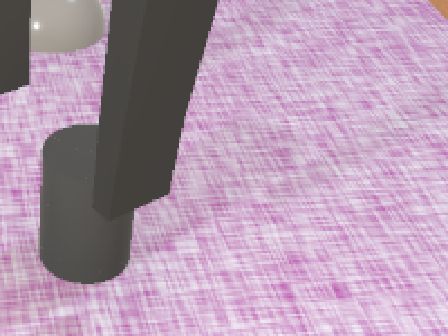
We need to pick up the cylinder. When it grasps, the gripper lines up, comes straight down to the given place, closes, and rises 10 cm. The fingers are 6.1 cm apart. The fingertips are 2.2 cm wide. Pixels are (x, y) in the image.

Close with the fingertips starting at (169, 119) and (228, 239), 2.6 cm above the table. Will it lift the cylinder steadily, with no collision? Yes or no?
No
